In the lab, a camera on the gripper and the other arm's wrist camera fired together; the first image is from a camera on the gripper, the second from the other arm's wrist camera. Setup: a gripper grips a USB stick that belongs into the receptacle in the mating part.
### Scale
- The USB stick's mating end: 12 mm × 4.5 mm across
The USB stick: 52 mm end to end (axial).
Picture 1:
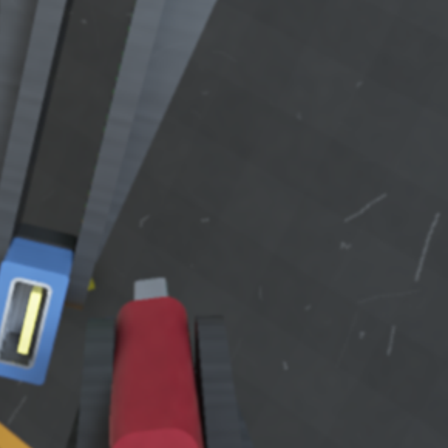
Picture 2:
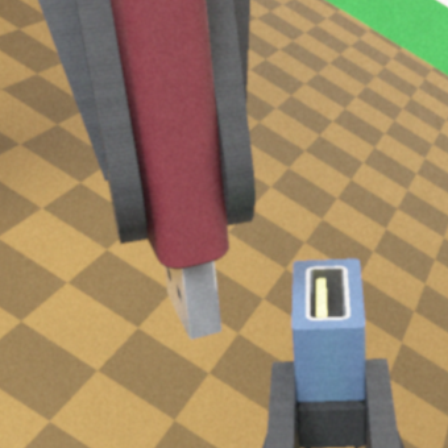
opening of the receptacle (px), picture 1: (22, 323)
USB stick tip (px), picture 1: (155, 317)
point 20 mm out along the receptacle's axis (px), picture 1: (6, 376)
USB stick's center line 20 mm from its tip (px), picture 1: (156, 370)
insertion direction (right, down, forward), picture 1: [0.04, -0.18, 0.98]
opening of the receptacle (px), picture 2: (327, 292)
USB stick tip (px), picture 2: (194, 313)
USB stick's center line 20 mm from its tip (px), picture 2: (178, 187)
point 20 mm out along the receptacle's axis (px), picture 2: (323, 170)
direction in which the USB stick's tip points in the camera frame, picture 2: [0.04, 0.85, 0.52]
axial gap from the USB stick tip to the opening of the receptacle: 1.4 mm
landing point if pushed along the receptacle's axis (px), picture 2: (195, 321)
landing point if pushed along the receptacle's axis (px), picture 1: (155, 314)
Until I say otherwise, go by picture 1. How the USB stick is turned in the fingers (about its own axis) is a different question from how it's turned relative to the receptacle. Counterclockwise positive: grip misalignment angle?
+6°
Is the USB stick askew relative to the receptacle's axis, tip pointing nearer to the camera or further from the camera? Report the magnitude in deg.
0 degrees
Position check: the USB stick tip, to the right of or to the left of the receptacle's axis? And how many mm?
right, 19.3 mm
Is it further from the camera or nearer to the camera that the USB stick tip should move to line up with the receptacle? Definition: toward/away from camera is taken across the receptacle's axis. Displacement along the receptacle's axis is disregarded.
further
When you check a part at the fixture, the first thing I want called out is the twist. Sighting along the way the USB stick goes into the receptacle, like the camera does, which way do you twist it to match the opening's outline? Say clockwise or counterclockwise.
clockwise
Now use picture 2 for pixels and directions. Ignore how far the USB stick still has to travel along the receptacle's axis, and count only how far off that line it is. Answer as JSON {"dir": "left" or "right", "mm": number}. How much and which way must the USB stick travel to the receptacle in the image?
{"dir": "right", "mm": 19.2}
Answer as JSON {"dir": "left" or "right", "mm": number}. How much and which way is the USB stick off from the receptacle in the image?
{"dir": "left", "mm": 19.2}
